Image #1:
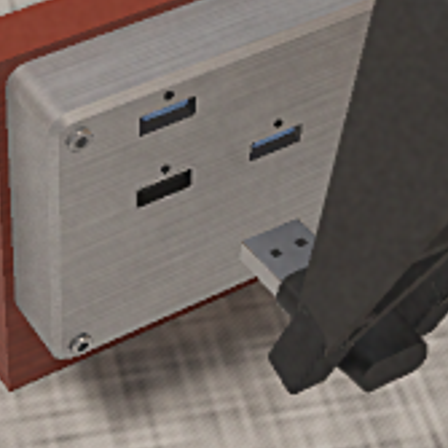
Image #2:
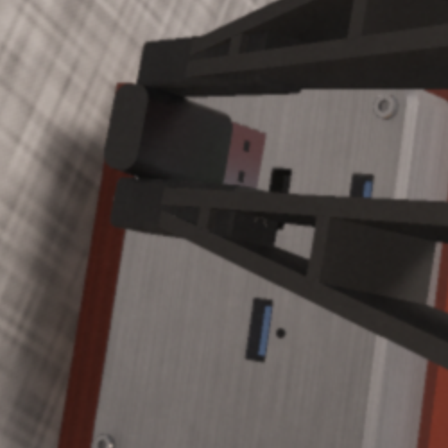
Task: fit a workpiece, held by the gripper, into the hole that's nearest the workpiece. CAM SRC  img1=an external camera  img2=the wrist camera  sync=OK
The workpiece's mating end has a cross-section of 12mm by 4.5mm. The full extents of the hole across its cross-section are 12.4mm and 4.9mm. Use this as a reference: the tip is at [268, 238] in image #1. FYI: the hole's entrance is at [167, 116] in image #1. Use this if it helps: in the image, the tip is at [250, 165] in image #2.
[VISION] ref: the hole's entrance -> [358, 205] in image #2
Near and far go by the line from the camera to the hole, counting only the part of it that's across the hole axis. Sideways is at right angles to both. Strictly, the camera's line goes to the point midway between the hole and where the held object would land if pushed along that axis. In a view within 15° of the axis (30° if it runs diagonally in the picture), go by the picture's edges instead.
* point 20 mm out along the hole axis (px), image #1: [225, 180]
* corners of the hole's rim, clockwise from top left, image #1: [139, 117], [196, 95], [195, 115], [138, 137]
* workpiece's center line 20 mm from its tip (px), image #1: [336, 307]
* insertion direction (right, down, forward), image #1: [-0.53, -0.60, 0.60]
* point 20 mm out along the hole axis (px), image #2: [301, 187]
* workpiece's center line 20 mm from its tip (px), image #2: [184, 144]
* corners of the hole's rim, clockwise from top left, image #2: [352, 172], [374, 174], [366, 238], [343, 236]
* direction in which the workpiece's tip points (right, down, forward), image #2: [0.63, 0.21, 0.75]
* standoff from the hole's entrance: 35.4 mm
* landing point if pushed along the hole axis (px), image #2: [357, 199]
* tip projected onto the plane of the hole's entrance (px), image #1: [162, 120]
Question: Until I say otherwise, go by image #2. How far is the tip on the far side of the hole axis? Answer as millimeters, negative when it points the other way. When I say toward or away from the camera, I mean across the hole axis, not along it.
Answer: 0.8
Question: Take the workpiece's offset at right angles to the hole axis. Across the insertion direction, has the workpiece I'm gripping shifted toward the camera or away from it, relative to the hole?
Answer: It has shifted away from the camera.
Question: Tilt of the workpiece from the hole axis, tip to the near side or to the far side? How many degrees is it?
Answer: far side, 3°
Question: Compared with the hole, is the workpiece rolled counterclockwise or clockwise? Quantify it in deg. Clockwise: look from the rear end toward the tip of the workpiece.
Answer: clockwise, 2°
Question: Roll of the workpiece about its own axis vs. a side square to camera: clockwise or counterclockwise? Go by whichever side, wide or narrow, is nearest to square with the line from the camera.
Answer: counterclockwise
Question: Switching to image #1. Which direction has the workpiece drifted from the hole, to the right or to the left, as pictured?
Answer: It has drifted to the left.
